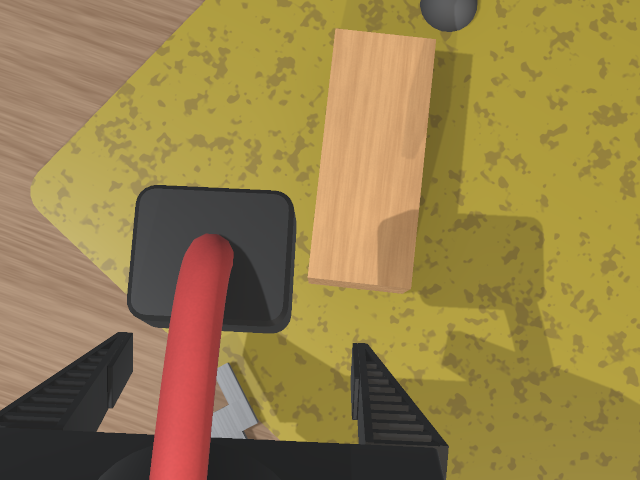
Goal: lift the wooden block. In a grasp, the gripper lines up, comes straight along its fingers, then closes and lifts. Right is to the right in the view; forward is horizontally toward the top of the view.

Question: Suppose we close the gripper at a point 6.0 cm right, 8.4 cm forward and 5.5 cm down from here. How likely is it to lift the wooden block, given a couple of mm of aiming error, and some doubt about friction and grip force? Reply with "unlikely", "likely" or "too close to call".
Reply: likely
